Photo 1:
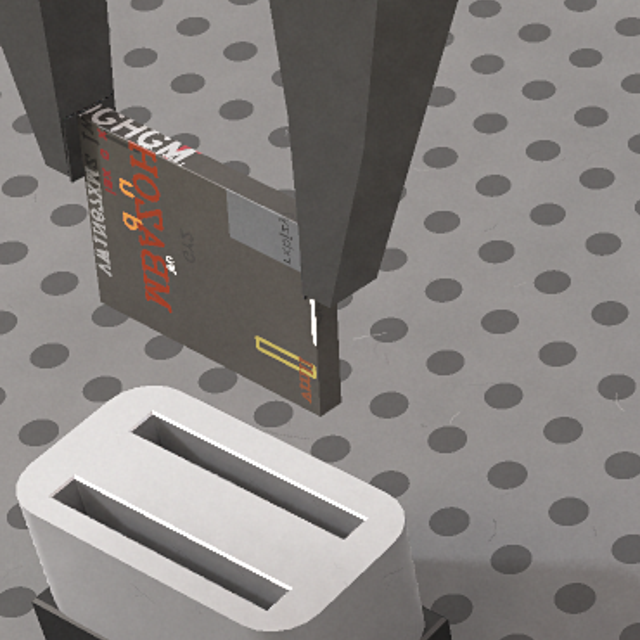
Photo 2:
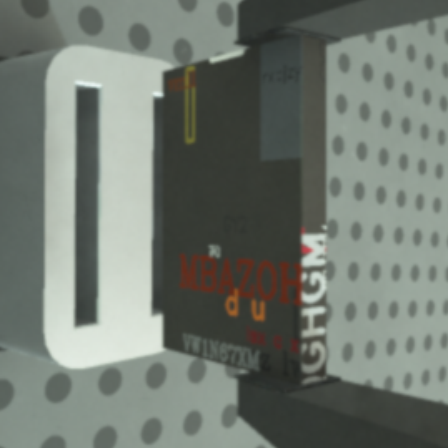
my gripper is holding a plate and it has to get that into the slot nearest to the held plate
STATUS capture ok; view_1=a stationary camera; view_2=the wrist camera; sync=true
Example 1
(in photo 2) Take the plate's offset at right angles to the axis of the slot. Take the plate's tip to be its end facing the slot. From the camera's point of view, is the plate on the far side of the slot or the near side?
The near side
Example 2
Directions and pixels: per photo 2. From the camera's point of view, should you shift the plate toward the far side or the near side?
The far side
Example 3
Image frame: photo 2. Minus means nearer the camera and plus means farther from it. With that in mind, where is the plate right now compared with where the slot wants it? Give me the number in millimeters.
-1 mm
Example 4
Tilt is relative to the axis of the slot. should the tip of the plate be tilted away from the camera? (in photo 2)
no
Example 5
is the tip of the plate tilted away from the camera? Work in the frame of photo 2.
yes
